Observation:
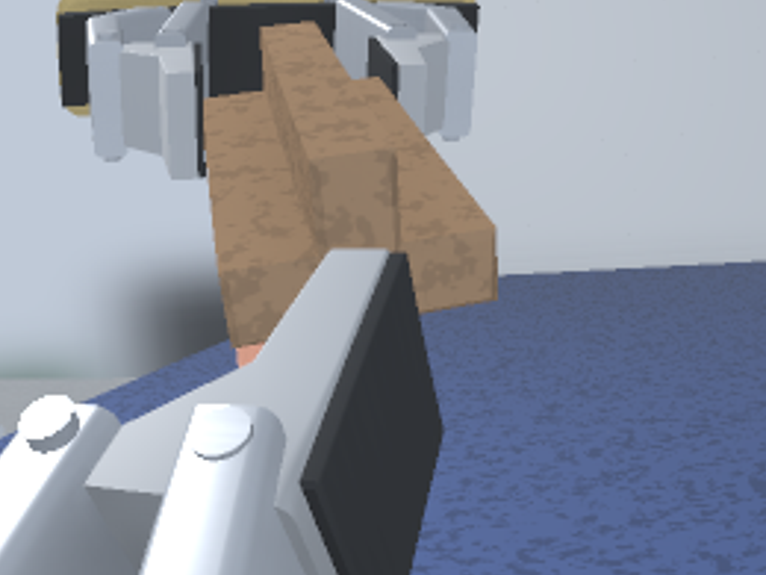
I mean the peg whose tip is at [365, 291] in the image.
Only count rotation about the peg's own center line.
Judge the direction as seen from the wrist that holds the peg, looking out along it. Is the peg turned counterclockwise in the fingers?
No
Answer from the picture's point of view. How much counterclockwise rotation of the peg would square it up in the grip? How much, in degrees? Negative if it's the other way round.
-5
